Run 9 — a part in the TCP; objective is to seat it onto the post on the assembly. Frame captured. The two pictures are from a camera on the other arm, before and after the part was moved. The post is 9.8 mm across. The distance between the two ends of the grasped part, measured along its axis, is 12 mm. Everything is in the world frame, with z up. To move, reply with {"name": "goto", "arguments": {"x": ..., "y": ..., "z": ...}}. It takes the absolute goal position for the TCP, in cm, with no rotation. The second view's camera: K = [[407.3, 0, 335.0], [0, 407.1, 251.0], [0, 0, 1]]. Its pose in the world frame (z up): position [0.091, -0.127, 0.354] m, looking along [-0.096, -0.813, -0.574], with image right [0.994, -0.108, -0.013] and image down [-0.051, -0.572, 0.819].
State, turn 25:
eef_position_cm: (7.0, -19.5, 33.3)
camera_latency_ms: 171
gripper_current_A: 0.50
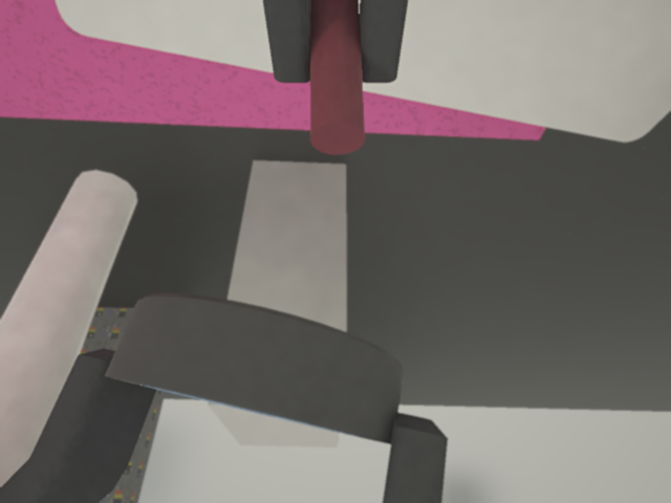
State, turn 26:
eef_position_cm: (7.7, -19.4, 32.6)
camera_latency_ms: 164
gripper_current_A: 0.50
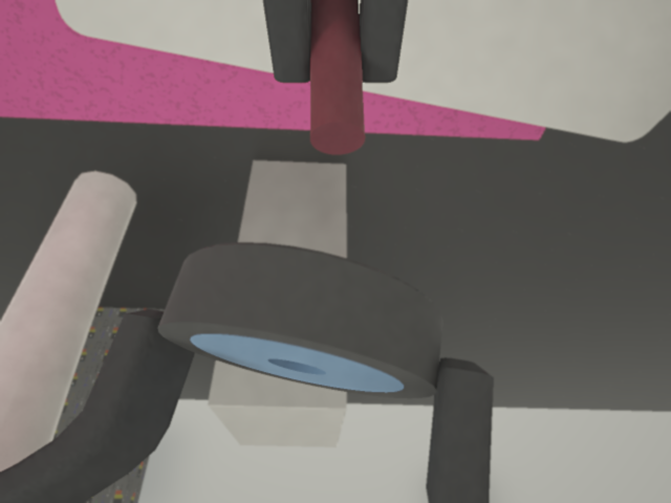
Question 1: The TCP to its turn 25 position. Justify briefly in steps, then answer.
Now at (7.7, -19.4, 32.6)
Move by (-0.7, -0.1, 0.7)
x: 7.7 - 0.7 = 7.0
y: -19.4 - 0.1 = -19.5
z: 32.6 + 0.7 = 33.3
Answer: {"name": "goto", "arguments": {"x": 7.0, "y": -19.5, "z": 33.3}}
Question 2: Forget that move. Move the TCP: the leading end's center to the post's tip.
{"name": "goto", "arguments": {"x": 8.3, "y": -17.6, "z": 30.3}}
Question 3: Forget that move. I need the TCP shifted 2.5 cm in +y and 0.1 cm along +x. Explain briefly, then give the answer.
Now at (7.7, -19.4, 32.6)
Move by (0.1, 2.5, 0.0)
x: 7.7 + 0.1 = 7.8
y: -19.4 + 2.5 = -16.9
z: 32.6 + 0.0 = 32.6
Answer: {"name": "goto", "arguments": {"x": 7.8, "y": -16.9, "z": 32.6}}
